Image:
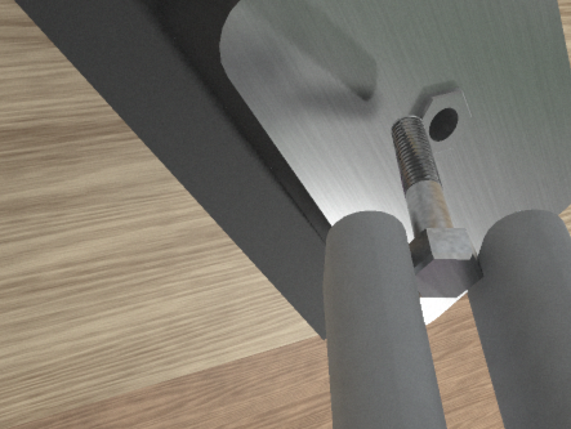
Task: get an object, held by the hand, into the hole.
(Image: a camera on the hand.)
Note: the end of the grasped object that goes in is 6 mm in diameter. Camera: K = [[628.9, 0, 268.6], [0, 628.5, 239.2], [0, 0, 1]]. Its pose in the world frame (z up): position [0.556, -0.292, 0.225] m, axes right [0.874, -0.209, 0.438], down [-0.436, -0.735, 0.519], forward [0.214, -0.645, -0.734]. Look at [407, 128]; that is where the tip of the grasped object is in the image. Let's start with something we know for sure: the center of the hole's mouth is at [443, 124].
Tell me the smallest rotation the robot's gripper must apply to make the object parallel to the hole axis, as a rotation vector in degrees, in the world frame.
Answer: [-4, 28, 0]
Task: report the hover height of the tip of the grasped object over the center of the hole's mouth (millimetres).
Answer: 4.0 mm
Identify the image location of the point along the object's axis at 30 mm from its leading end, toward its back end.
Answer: [438, 253]
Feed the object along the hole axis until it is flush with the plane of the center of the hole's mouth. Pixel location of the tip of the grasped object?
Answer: [393, 119]
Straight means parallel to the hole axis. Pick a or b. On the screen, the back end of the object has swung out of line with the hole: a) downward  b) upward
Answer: a
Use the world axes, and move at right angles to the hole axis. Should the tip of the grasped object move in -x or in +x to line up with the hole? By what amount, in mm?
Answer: +x, 10.7 mm
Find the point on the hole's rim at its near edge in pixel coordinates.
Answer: [433, 118]
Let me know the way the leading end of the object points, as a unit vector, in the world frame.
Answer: [0.47, 0.07, -0.88]
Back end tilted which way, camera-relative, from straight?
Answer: Toward the camera.
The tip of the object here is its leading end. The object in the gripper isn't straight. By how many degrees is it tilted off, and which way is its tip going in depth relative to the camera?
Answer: 16°, tip away from the camera
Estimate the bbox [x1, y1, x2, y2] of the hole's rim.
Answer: [428, 107, 458, 141]
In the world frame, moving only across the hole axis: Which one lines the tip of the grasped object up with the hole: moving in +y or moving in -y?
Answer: -y
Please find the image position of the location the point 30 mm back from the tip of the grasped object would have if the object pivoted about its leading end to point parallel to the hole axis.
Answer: [535, 211]
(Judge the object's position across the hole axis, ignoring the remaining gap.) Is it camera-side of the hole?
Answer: Yes.
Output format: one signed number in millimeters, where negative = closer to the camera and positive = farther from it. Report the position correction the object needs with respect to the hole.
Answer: 11.7
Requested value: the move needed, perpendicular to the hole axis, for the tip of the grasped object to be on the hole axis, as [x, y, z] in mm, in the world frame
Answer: [10.7, -6.1, 0.0]
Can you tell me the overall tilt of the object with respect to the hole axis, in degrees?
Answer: 28 deg
